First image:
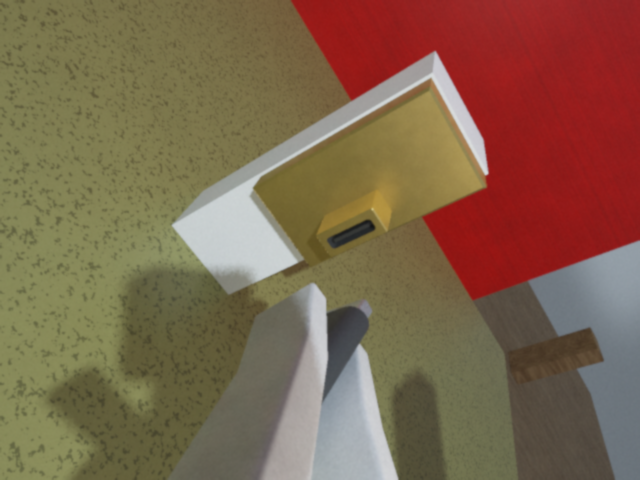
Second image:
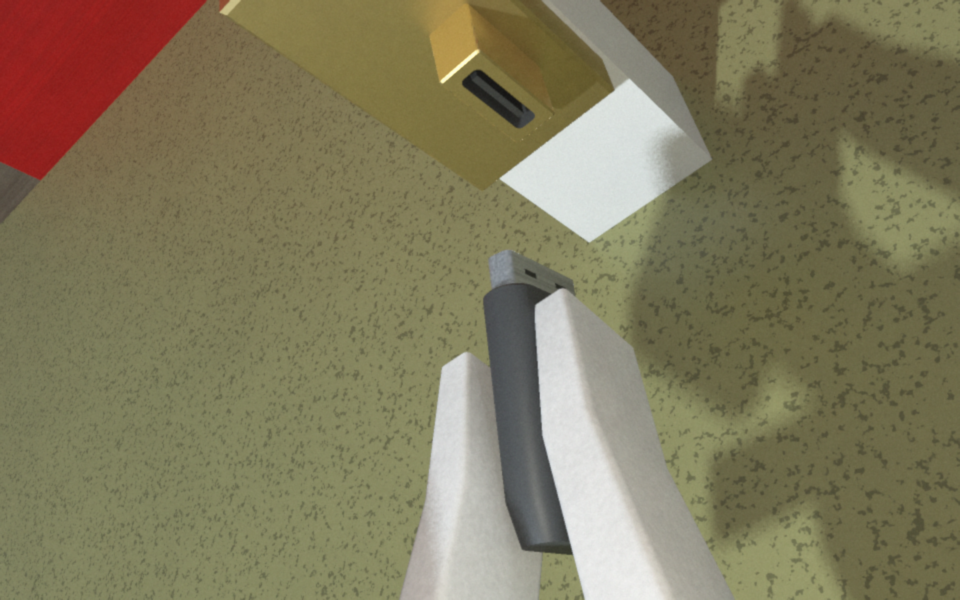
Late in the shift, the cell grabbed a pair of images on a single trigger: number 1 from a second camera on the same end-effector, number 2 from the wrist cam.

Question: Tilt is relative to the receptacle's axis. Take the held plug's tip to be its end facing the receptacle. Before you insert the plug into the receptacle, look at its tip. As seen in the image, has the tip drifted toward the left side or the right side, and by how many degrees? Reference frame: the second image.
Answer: The right side, 6 degrees

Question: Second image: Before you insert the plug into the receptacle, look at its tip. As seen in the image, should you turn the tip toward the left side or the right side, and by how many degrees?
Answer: The left side, 6 degrees

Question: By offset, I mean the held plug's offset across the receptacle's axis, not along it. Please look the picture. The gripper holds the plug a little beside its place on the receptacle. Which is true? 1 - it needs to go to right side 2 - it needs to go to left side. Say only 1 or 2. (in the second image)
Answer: 1

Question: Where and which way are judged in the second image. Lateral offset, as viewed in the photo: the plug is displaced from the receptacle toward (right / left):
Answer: Left

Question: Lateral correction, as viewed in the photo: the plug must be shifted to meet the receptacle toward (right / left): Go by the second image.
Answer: Right

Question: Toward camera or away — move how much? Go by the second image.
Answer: 5.1 mm away from the camera.

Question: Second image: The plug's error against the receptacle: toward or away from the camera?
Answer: Toward

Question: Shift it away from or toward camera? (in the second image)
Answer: Away

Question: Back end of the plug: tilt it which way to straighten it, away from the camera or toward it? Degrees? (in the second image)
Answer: Toward the camera, 12°
